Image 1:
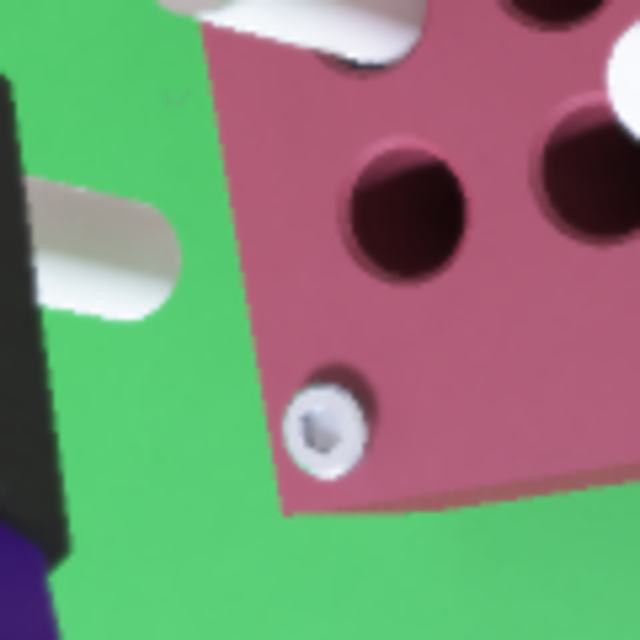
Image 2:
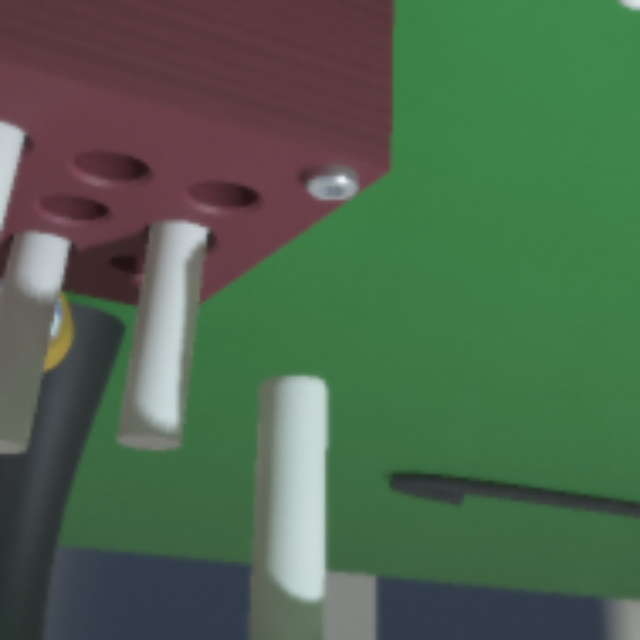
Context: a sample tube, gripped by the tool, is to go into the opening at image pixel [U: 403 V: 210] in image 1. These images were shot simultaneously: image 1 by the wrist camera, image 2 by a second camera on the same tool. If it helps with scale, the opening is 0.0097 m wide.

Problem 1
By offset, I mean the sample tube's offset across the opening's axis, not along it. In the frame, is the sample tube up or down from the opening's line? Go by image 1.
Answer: It's down from the line in the frame.

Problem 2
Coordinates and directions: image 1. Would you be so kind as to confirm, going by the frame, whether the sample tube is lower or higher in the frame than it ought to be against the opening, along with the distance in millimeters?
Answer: Lower, 6.3 mm

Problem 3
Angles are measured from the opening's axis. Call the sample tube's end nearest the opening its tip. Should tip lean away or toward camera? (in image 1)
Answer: away

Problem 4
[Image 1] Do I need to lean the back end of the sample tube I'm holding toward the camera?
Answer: Yes.

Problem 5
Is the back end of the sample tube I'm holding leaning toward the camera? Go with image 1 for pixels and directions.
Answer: No.

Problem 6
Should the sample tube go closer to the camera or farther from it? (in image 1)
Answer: Closer

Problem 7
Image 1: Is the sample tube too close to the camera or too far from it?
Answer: Too far

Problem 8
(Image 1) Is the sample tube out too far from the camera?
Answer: Yes
